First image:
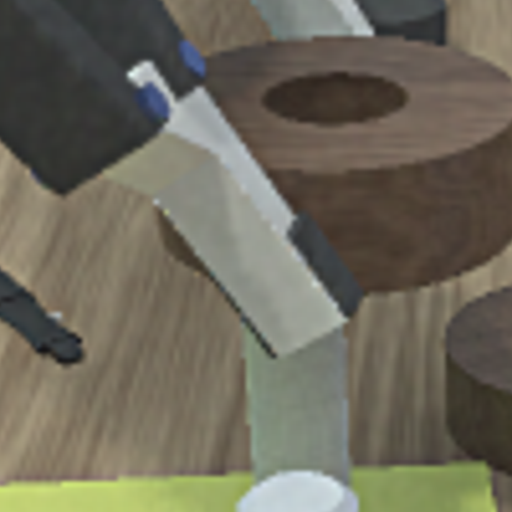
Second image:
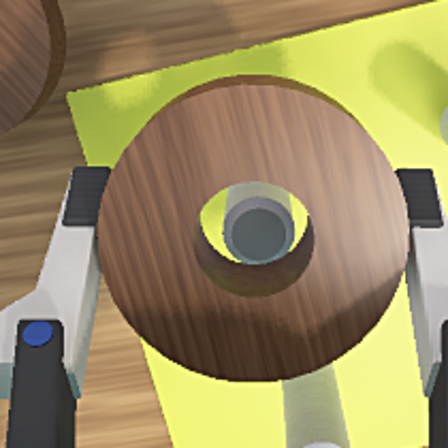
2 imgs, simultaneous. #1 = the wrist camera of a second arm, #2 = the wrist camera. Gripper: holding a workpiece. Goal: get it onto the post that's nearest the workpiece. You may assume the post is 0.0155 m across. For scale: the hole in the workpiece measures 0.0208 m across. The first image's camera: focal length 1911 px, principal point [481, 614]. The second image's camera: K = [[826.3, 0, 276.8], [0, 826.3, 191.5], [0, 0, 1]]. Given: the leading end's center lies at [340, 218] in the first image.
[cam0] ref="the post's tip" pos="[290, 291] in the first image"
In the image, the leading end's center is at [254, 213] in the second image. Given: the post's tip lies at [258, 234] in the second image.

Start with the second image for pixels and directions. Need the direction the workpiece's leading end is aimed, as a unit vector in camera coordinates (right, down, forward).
[-0.03, -0.23, 0.97]
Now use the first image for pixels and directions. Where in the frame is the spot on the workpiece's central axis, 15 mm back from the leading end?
[336, 120]
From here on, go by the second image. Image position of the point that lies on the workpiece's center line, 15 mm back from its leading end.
[254, 235]
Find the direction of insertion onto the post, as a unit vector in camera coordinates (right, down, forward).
[-0.03, -0.23, 0.97]
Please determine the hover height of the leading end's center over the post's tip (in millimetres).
12 mm
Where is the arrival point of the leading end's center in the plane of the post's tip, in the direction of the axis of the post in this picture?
[254, 198]
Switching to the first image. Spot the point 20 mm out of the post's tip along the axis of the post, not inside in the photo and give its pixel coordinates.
[283, 164]
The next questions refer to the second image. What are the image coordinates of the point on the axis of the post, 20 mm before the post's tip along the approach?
[259, 265]
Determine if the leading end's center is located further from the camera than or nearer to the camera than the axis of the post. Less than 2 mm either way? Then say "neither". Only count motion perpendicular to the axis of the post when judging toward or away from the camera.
nearer
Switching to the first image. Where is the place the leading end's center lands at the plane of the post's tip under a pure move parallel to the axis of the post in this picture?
[343, 291]
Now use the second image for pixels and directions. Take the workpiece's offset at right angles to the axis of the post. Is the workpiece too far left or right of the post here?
left
